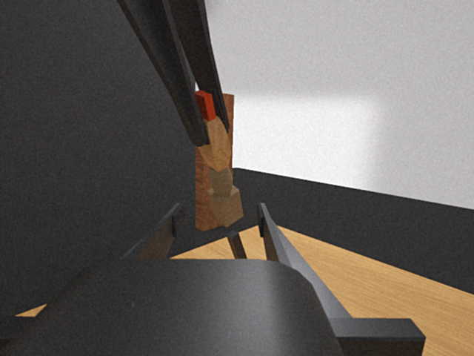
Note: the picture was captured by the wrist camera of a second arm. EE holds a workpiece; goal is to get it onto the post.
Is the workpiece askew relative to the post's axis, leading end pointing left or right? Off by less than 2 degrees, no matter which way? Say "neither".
left
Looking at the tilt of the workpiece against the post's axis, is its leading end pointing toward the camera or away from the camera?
away
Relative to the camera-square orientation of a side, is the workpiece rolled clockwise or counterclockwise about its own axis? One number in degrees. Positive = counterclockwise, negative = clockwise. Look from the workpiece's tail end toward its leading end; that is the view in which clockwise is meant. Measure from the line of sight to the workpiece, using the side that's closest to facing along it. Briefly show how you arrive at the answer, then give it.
Across its leading end, its midline runs from (220, 221) to (237, 210)
Square to the camera, that would run from (218, 218) to (239, 213)
So it's rolled about 28° counterclockwise
Answer: 28
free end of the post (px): (232, 234)
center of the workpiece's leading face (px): (228, 215)
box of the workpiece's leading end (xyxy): [213, 204, 244, 227]
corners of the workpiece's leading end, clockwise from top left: (213, 215), (230, 204), (244, 215), (226, 227)
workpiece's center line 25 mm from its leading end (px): (222, 187)
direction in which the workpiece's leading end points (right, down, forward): [0.13, 0.78, 0.62]
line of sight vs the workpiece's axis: 44 degrees
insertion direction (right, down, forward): [0.27, 0.87, 0.40]
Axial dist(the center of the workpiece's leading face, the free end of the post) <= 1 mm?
no
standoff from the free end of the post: 17.1 mm
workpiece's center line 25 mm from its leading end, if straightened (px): (217, 182)
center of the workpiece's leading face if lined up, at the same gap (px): (225, 214)
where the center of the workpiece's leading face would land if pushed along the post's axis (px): (235, 236)
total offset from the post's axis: 4.2 mm
